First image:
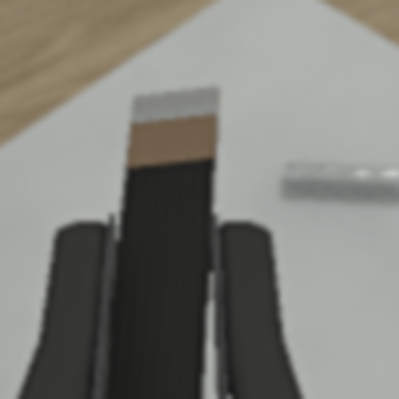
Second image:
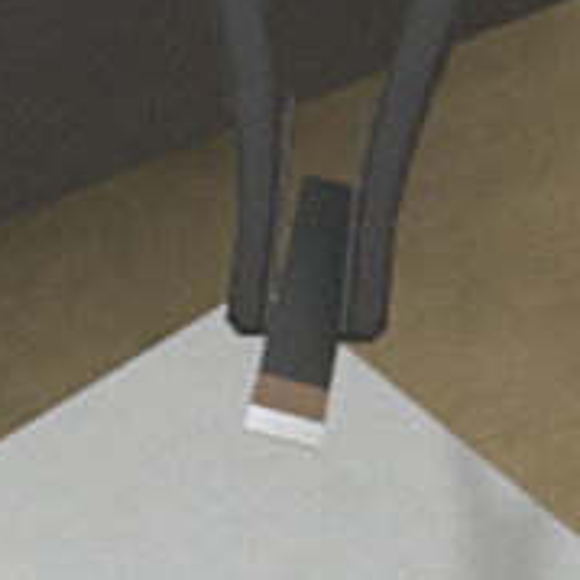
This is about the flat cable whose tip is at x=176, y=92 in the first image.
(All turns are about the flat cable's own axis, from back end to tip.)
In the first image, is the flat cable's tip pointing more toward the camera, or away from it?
Away
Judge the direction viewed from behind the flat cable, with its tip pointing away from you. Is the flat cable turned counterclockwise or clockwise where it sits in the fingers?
Counterclockwise
